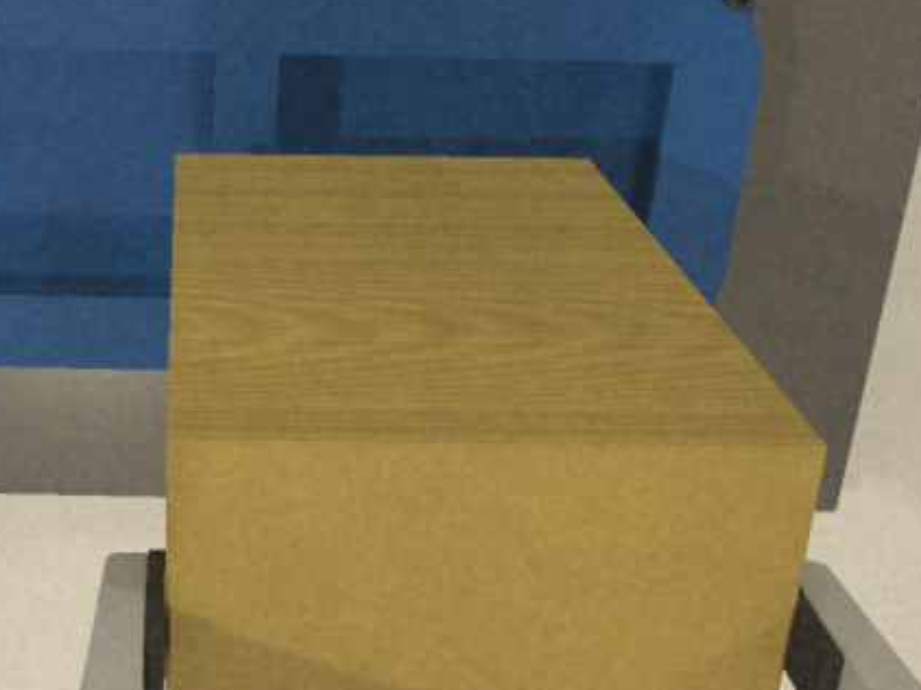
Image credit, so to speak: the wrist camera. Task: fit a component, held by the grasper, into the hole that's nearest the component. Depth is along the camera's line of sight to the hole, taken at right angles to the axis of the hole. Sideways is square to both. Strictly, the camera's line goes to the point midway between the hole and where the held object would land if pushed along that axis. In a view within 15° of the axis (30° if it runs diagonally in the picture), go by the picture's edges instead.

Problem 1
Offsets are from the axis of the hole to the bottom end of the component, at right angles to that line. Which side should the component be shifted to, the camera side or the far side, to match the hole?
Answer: The camera side, 2.5 mm.
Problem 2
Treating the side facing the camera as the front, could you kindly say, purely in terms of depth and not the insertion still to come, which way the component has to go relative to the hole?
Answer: Toward the front
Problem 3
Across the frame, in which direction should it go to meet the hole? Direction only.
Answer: right
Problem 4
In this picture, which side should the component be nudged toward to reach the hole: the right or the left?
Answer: It should be nudged toward the right.
